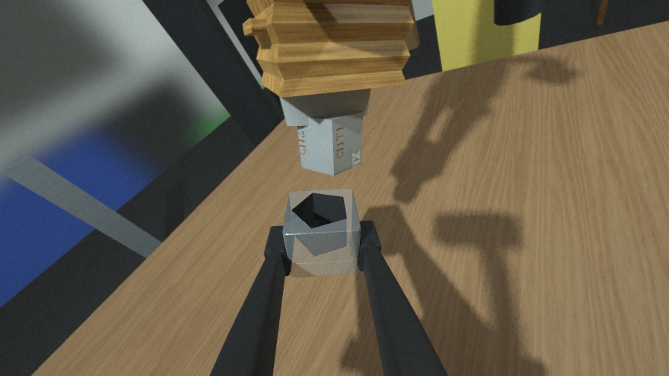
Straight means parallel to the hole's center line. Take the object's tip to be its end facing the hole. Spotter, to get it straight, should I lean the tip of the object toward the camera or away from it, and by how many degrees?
Away from the camera, 4°
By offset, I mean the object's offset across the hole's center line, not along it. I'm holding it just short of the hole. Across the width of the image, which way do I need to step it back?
To the left.
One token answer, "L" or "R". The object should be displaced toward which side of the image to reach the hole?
L
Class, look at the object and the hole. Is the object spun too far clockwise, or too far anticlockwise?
anticlockwise
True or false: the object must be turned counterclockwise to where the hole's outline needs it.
False
